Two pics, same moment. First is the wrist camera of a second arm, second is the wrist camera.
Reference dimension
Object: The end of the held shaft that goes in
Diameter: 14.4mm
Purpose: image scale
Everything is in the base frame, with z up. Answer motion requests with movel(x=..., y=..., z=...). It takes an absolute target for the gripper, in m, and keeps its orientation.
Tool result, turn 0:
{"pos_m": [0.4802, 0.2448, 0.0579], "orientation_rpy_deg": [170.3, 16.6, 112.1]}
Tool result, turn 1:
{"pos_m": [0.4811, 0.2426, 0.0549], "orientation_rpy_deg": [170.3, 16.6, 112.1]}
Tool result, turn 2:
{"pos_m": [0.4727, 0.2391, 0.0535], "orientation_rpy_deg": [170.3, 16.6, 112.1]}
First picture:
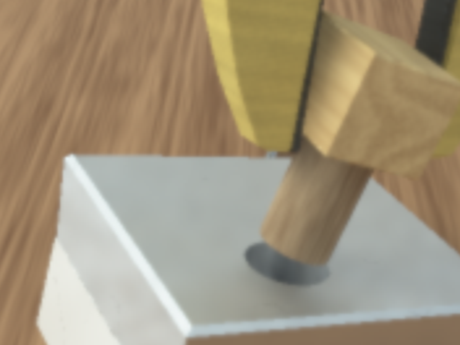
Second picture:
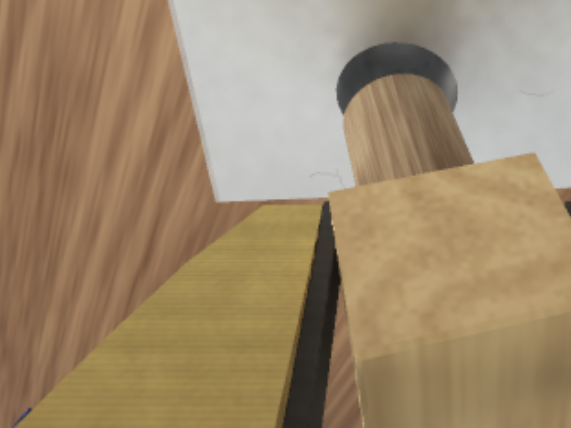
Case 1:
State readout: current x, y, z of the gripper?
[0.4727, 0.2391, 0.0535]

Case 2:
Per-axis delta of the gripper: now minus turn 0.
[-0.0075, -0.0057, -0.0044]

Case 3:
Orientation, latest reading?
[170.3, 16.6, 112.1]

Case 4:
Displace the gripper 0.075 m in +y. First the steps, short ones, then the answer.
Now at [0.4727, 0.2391, 0.0535]
Move by [0.0000, 0.0750, 0.0000]
x: 0.4727 + 0.0000 = 0.4727
y: 0.2391 + 0.0750 = 0.3141
z: 0.0535 + 0.0000 = 0.0535
Answer: movel(x=0.4727, y=0.3141, z=0.0535)
